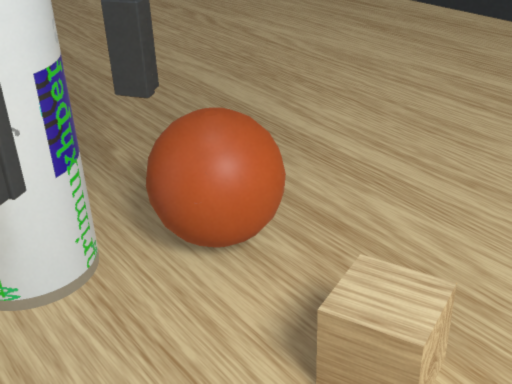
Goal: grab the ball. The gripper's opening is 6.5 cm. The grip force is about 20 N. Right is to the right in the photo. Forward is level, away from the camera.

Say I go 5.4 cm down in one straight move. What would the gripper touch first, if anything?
The ball
